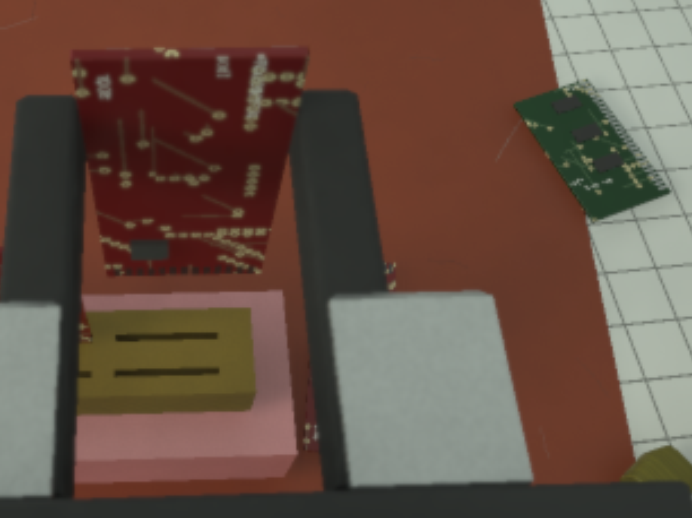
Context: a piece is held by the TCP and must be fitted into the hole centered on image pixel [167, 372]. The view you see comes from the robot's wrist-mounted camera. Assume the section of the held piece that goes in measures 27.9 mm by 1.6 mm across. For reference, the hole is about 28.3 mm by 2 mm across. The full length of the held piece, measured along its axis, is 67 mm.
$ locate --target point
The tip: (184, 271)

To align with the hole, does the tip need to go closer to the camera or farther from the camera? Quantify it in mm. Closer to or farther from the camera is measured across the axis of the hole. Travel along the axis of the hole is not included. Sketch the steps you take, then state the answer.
Tip at (184, 271), hole at (167, 372)
Gap along the axis ≈ 84.4 mm
Pushed straight in, it lands at (181, 391)
Its miss has a component of 19.9 px closer to the camera
Scale that way ≈ 3.77 px/mm
Offset = 19.9 / 3.77 = 5.3 mm
So: Farther, 5.3 mm
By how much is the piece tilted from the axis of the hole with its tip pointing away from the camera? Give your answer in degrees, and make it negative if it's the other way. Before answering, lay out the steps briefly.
If it were straight, the piece would be seen about 22° from end-on
It's seen about 22° from end-on
Its top leans 22 - 22 = 0°
So: 0
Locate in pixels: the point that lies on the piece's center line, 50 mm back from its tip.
(188, 129)
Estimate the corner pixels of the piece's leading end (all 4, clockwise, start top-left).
(107, 268), (259, 265), (260, 273), (107, 277)
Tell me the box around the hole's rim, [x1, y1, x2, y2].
[114, 367, 219, 377]
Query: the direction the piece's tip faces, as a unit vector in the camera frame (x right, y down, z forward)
[-0.02, 0.52, 0.85]
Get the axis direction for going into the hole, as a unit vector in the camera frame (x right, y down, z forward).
[-0.01, 0.52, 0.85]
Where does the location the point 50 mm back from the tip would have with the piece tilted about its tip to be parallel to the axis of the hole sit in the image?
(186, 129)
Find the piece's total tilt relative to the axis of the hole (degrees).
0°
